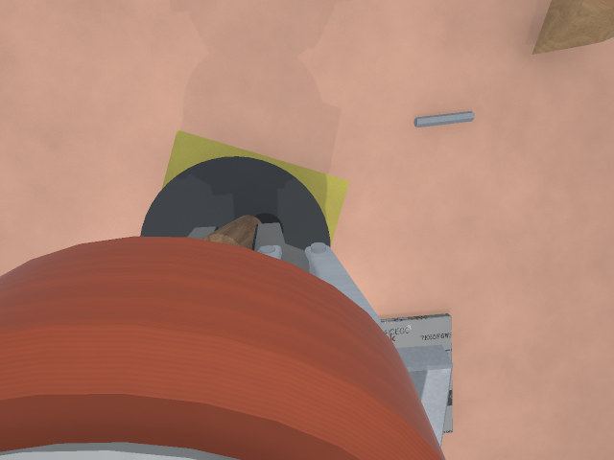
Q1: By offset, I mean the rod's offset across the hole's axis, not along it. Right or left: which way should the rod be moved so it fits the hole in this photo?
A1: right
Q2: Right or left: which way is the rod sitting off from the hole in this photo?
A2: left
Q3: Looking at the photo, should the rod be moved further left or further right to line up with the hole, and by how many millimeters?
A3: Further right, 7.8 mm
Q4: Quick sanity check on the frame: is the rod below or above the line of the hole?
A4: Above
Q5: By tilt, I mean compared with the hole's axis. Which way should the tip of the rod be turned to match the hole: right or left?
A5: Left
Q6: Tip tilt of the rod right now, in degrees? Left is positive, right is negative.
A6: -4°
